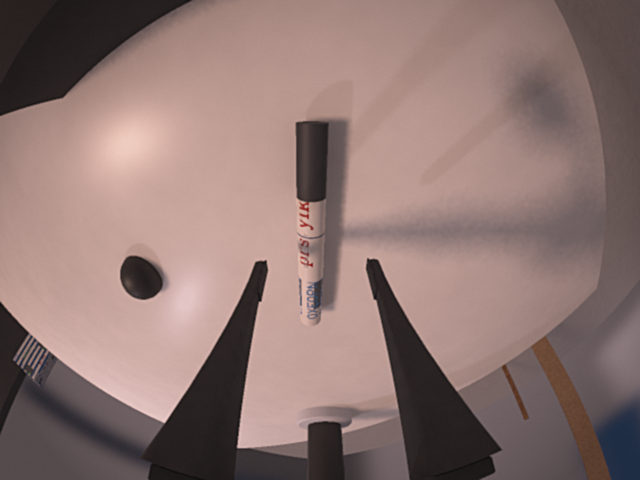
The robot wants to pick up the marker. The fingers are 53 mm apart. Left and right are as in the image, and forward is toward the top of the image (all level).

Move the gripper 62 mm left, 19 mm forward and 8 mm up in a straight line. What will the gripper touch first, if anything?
Nothing
